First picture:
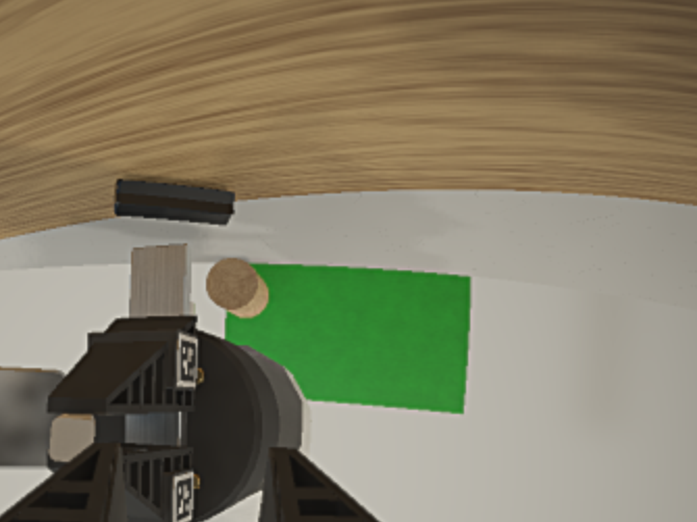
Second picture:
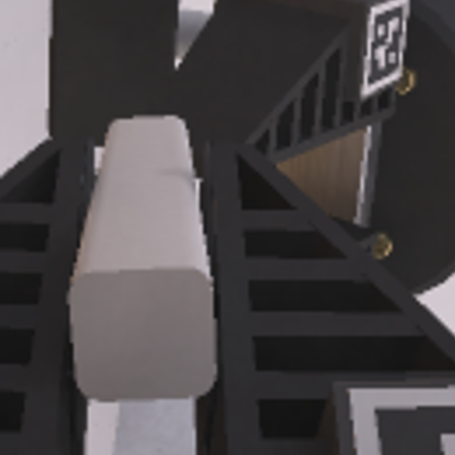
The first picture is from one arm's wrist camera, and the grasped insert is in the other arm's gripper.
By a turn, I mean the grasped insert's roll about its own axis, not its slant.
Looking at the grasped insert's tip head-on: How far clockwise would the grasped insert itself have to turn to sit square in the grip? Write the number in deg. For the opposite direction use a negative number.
-5

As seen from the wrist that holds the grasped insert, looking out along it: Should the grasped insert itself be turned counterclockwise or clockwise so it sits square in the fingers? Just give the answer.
clockwise
